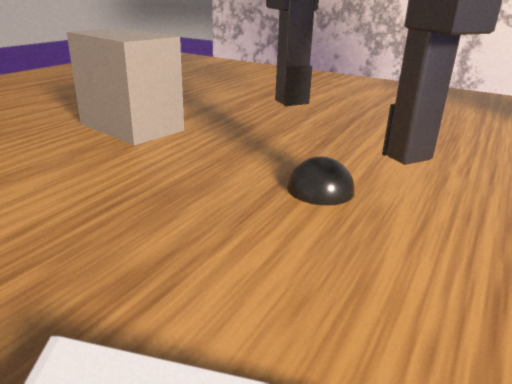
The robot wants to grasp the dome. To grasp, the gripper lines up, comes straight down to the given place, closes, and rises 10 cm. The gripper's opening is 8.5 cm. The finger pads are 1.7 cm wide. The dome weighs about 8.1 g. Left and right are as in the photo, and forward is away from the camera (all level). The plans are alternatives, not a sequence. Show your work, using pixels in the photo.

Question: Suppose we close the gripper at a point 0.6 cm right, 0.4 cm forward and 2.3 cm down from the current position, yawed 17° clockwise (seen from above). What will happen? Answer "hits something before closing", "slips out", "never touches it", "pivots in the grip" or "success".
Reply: Open fingertips: [321, 137] and [374, 197]
Their height above the table: 1.4 cm
Way in: clear.
The fingers overlap it by 0.4 cm from their tips.
They meet a corner or a slope.
That's too steep for friction to hold.
Answer: slips out

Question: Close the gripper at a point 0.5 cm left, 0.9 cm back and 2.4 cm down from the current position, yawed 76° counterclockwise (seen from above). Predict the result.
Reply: Open fingertips: [249, 179] and [399, 169]
Their height above the table: 1.2 cm
Way in: clear.
The fingers overlap it by 0.6 cm from their tips.
They meet a corner or a slope.
That's too steep for friction to hold.
Answer: It slips out of the fingers as they lift.
